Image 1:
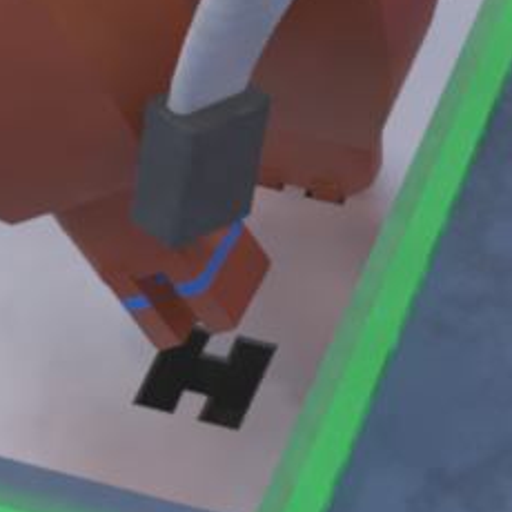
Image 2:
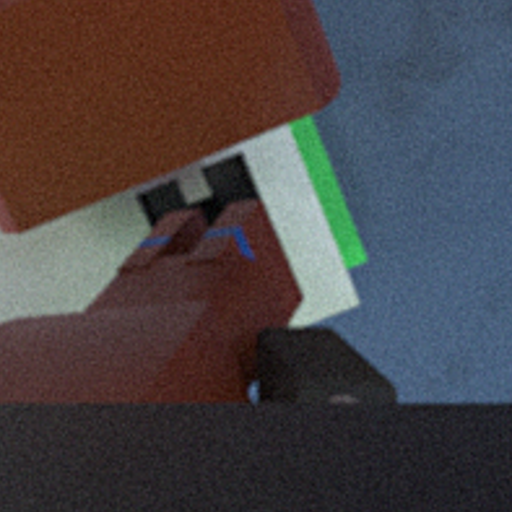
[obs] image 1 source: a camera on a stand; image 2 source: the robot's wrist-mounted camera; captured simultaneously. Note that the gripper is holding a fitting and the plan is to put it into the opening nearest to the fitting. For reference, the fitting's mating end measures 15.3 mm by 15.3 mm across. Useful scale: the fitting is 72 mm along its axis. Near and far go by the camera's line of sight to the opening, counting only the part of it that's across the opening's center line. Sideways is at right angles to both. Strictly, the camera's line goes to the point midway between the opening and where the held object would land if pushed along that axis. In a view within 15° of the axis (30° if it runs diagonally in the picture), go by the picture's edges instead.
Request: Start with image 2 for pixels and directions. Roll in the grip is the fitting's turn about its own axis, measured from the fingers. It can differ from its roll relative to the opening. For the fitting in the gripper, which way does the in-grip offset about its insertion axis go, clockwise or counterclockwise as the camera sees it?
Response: counterclockwise
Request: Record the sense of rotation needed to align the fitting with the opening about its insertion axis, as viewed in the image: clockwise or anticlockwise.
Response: clockwise
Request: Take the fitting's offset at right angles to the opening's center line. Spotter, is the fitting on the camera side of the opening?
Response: Yes
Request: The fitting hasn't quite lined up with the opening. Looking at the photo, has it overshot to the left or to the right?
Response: It has overshot to the right.
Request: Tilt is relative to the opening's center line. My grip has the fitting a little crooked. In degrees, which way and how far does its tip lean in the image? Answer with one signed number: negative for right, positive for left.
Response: -34°
